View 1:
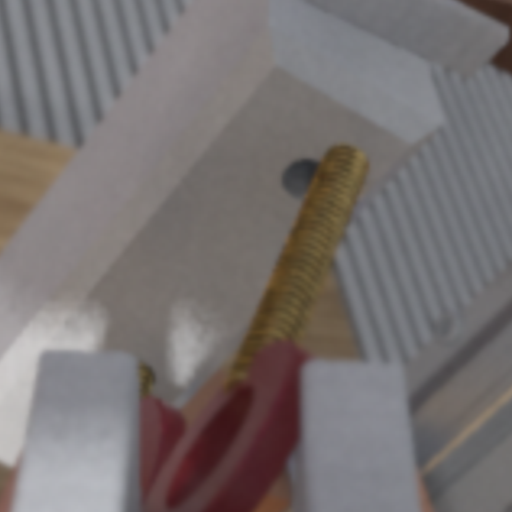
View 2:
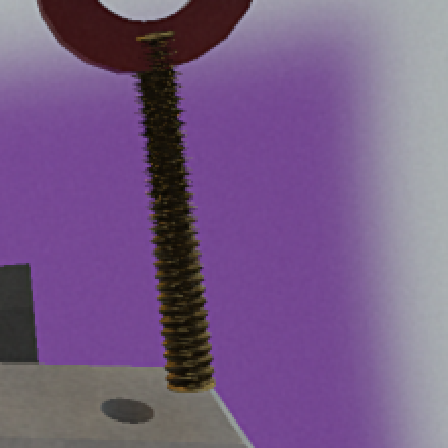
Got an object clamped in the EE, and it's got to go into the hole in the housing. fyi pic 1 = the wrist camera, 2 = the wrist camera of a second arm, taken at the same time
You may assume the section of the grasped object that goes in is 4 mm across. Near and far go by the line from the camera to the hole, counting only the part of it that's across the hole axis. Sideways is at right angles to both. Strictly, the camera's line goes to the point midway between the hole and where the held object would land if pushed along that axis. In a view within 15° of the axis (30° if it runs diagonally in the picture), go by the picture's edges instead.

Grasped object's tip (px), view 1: (346,161)
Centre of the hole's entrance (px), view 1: (306,179)
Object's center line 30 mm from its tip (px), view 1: (245,407)
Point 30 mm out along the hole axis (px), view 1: (319,433)
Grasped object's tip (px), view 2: (191,387)
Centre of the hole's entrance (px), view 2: (126,410)
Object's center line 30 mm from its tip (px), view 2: (150,21)
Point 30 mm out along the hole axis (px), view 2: (168,48)
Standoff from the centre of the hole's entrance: 3 mm
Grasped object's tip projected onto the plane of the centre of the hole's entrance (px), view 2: (187,414)
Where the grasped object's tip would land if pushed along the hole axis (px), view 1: (344,144)

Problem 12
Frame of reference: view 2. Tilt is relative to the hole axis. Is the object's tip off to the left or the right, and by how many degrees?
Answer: The right, 13°

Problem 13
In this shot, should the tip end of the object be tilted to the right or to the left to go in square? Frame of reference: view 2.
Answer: It should be tilted to the left.

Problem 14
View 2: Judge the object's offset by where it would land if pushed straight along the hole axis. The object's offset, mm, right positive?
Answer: 5 mm

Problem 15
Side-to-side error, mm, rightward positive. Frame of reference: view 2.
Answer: 5 mm

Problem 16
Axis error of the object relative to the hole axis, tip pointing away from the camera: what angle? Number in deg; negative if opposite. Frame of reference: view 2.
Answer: -10

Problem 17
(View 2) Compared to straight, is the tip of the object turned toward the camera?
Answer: Yes
